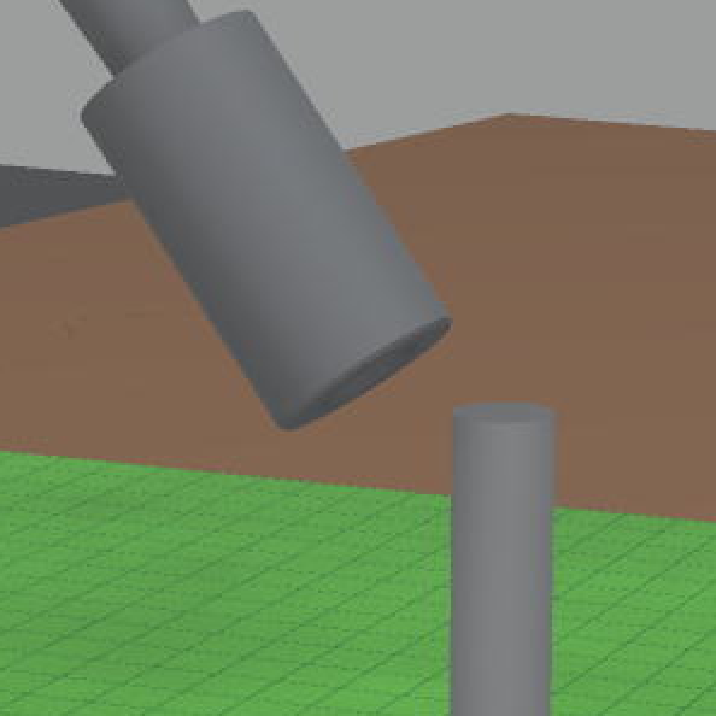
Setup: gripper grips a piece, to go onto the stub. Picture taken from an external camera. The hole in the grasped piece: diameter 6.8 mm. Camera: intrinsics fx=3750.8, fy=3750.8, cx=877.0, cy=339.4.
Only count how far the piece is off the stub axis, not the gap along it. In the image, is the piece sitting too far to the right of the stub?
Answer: No

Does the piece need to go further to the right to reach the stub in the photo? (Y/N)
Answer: Y

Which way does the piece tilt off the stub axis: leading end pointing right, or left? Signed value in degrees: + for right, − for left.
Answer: 33

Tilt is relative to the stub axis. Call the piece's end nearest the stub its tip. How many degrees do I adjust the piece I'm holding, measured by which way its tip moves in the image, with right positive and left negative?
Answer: -33°

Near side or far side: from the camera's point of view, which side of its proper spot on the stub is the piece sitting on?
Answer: Near side

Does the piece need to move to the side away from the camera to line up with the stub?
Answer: Yes

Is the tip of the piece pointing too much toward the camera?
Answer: Yes

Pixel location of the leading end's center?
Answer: (368, 377)

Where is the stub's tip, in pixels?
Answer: (503, 412)

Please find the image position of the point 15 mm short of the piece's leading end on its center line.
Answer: (233, 167)

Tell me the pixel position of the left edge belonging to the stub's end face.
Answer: (452, 412)

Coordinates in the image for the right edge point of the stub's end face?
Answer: (555, 412)

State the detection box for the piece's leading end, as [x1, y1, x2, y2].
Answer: [281, 321, 454, 432]

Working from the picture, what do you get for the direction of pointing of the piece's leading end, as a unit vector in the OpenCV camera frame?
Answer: [0.55, 0.83, -0.06]

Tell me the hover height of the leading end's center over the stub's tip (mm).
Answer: 3.6 mm

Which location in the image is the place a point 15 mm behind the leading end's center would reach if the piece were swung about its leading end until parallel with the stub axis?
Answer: (369, 127)

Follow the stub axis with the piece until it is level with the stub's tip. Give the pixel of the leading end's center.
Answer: (368, 436)
